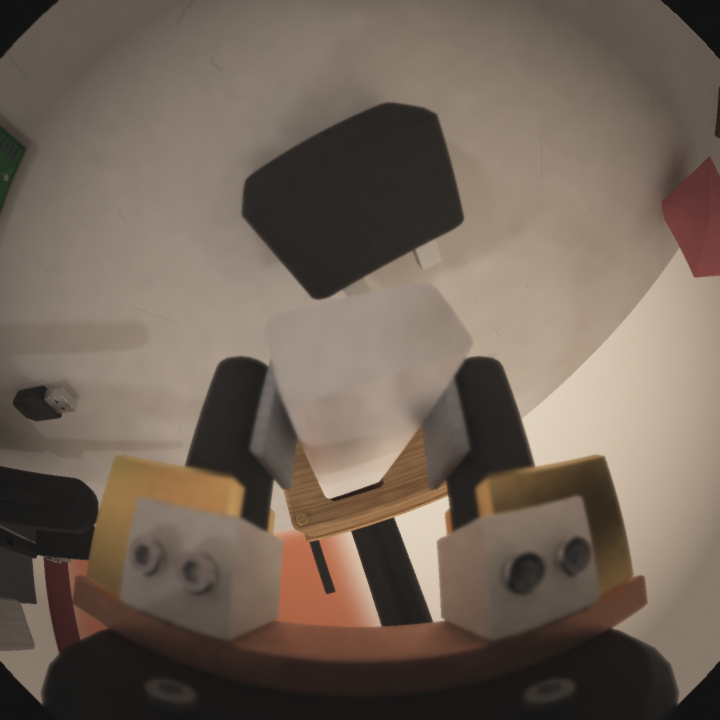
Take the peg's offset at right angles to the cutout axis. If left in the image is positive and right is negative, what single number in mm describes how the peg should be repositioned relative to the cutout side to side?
-1.7 mm
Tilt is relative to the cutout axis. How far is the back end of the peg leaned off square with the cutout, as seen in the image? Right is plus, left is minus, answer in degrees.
2°
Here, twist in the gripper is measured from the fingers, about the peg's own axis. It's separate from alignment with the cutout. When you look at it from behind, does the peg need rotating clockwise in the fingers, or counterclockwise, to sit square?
clockwise
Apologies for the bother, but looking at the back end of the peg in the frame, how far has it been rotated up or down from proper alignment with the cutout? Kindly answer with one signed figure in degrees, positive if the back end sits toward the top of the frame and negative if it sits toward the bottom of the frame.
-5°
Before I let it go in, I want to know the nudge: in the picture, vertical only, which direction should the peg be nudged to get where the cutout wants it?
Up
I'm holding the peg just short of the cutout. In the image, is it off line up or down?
down
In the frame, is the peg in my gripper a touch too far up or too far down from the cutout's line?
down
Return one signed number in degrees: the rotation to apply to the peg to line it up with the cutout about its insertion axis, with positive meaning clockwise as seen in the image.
3
